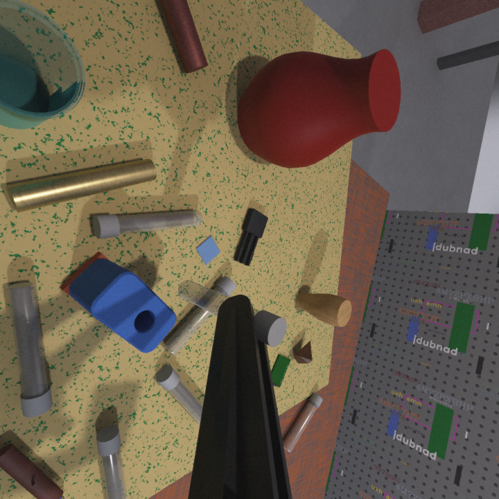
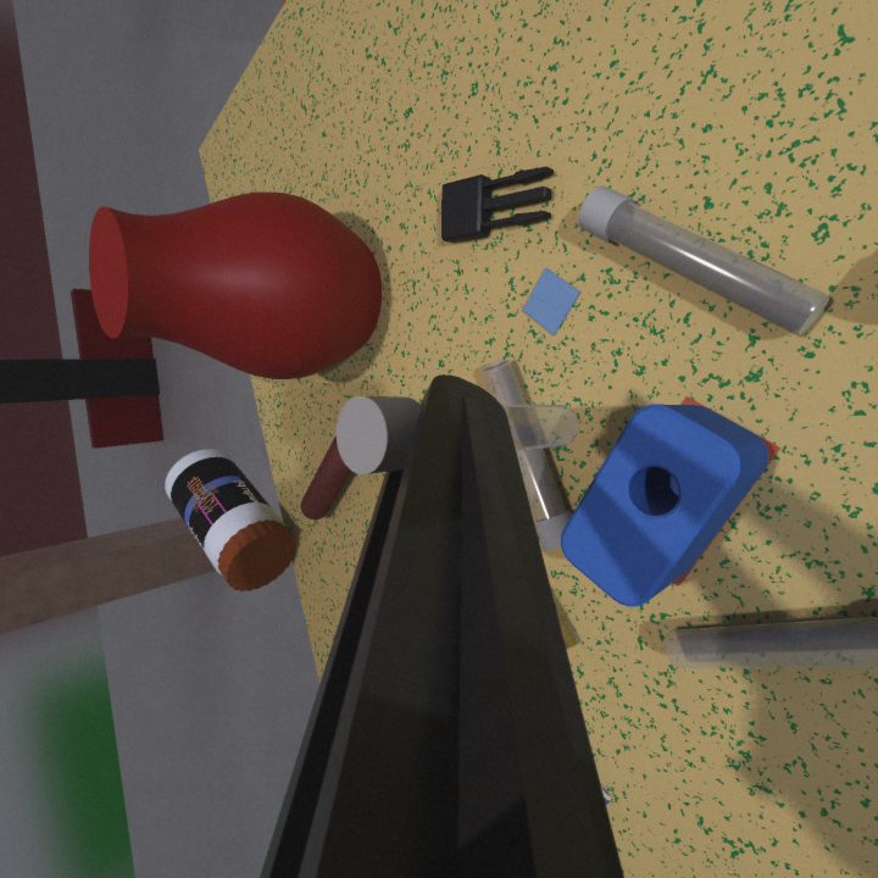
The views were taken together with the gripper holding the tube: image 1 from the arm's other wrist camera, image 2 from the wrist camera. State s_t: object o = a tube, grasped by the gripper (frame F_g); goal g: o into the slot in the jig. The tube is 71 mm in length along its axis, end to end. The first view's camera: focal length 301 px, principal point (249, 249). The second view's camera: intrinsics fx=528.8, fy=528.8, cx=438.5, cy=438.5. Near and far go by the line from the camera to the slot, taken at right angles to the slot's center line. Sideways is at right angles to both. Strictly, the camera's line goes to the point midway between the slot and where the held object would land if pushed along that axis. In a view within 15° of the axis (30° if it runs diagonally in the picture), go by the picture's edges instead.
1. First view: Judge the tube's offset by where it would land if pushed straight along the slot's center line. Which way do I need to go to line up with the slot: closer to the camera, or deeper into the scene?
Closer to the camera.

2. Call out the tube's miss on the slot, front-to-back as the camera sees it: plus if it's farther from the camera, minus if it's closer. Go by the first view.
+8.0 mm

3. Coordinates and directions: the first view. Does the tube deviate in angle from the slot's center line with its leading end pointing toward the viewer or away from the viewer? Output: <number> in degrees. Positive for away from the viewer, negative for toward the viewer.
0

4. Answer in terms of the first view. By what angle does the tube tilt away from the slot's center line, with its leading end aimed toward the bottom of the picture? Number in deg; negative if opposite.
0
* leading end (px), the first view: (185, 288)
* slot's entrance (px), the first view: (145, 321)
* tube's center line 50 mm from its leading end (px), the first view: (243, 316)
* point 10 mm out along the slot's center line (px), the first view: (154, 327)
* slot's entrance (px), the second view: (651, 491)
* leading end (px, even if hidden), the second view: (561, 425)
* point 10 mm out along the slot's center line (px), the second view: (636, 496)
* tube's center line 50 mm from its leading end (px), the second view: (441, 431)
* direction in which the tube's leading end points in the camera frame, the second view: [0.66, -0.04, 0.75]
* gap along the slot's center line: 5.2 mm
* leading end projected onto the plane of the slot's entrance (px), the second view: (570, 425)
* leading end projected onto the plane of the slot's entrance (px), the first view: (180, 286)
